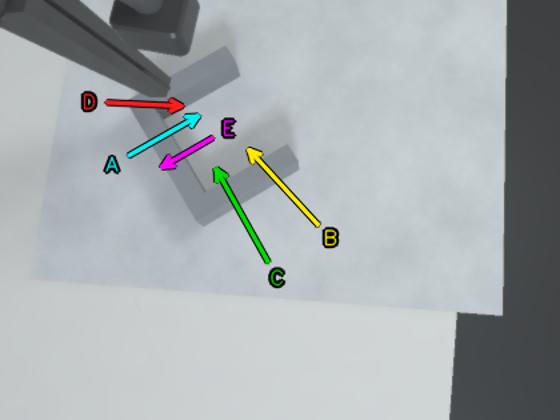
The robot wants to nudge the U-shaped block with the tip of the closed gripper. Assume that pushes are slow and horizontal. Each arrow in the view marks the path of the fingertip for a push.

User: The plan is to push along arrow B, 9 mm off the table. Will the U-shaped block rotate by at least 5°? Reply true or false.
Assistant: true
